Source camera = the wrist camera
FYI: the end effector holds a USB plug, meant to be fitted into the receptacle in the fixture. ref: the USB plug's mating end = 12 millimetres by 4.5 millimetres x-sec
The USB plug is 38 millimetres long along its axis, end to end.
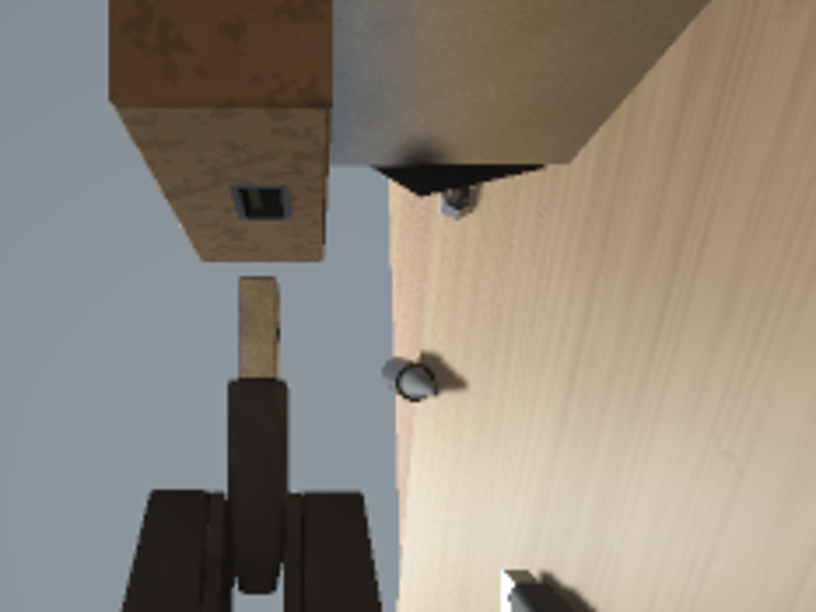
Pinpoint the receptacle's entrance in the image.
x=262, y=203
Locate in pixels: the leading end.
x=260, y=285
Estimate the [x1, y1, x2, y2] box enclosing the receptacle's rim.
[237, 187, 284, 217]
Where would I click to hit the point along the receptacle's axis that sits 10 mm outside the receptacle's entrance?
x=262, y=288
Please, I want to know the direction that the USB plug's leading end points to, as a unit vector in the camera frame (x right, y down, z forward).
[0.01, -1.00, -0.06]
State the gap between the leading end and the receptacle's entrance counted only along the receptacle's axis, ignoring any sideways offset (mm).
9.1 mm
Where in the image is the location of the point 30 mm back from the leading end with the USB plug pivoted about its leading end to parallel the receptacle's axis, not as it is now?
x=259, y=528
